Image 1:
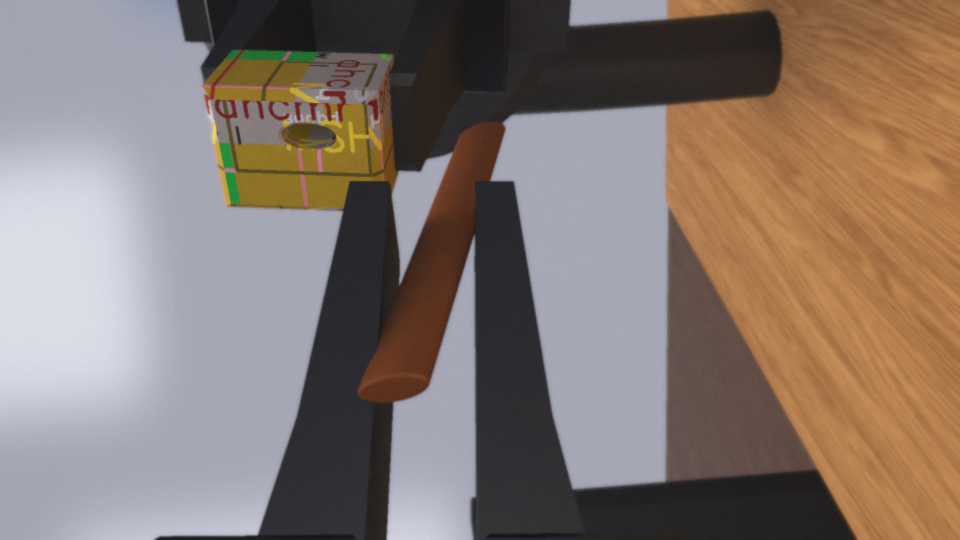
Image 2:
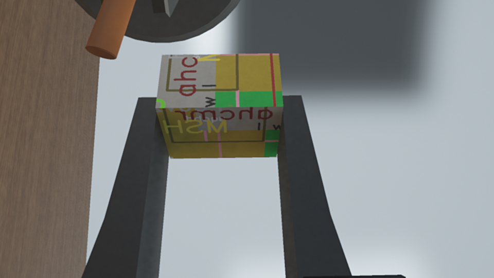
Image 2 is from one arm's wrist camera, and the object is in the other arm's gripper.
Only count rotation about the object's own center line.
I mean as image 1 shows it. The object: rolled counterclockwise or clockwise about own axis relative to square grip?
counterclockwise
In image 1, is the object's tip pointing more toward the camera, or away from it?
away
